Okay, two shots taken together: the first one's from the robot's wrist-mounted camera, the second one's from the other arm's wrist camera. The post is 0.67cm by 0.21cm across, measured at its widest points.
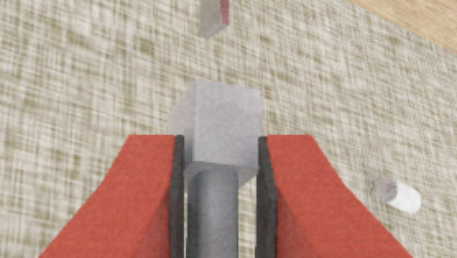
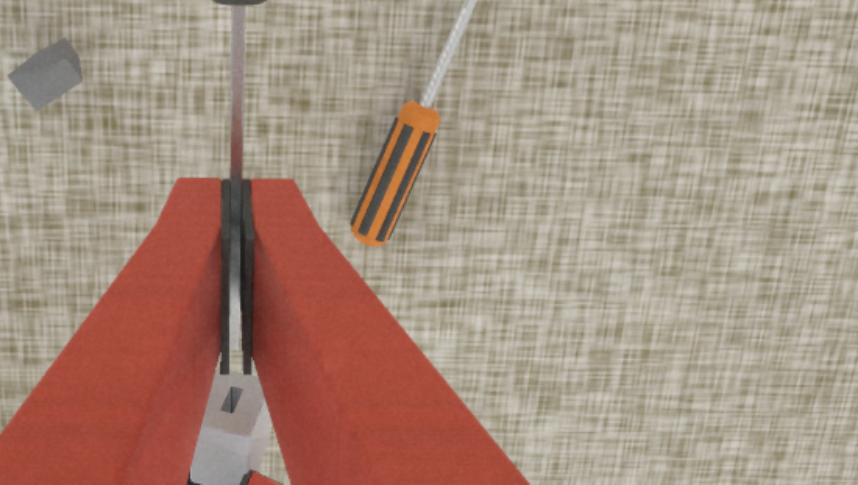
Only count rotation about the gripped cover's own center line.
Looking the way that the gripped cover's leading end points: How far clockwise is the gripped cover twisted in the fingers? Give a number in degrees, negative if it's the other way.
19

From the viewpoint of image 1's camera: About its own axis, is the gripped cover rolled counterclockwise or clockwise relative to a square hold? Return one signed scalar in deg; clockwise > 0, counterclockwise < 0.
19

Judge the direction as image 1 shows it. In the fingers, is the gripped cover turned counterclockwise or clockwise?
Clockwise
